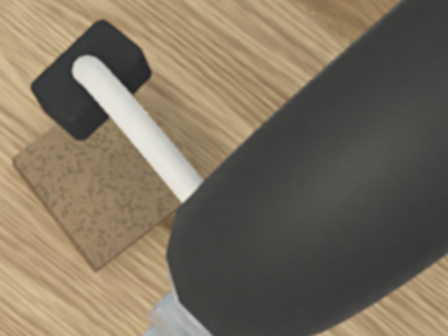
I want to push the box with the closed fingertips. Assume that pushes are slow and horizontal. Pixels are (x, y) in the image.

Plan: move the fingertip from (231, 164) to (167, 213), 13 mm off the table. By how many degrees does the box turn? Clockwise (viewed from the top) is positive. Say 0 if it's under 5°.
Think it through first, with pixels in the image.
In the image, it goes mostly left.
The center of mass is at (109, 173).
The push's line passes below the center of mass.
Pushing left, below the center of mass, turns it clockwise.
Answer: 25
